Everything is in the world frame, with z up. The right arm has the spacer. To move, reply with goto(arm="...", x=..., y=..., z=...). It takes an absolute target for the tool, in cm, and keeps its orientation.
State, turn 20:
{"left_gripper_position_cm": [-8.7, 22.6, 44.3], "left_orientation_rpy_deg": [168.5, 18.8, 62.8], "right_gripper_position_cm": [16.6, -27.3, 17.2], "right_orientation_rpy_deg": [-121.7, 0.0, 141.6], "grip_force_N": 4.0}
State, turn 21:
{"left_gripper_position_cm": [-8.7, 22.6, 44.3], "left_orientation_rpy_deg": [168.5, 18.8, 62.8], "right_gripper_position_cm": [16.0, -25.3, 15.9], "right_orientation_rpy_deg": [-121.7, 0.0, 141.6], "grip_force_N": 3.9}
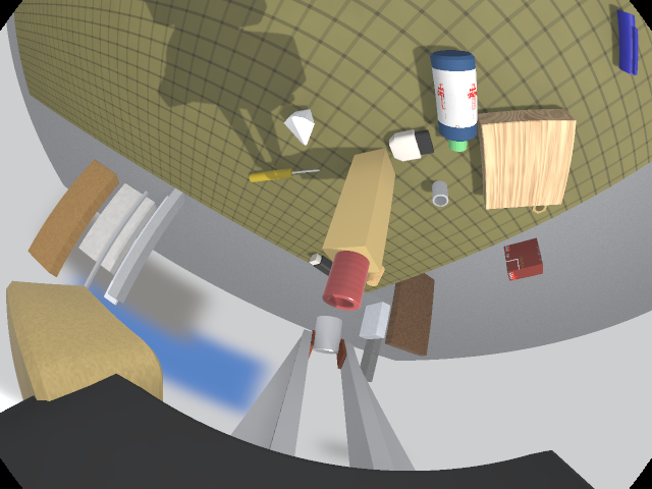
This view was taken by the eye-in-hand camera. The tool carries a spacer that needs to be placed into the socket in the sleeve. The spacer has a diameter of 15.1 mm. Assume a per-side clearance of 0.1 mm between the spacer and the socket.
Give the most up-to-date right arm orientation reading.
[-121.7, 0.0, 141.6]

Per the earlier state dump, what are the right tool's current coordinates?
[16.0, -25.3, 15.9]

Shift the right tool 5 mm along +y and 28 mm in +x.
goto(arm="right", x=18.8, y=-24.8, z=15.9)
